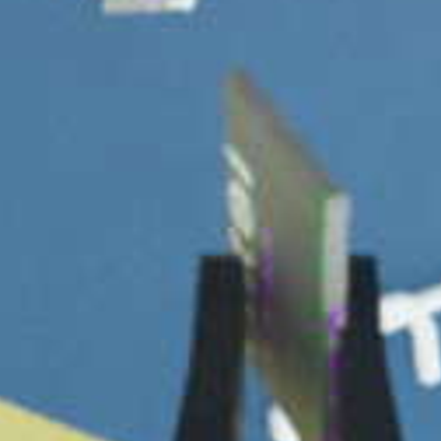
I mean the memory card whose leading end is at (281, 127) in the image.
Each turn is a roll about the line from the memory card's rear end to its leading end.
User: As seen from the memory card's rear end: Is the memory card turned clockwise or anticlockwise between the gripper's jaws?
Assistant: Clockwise
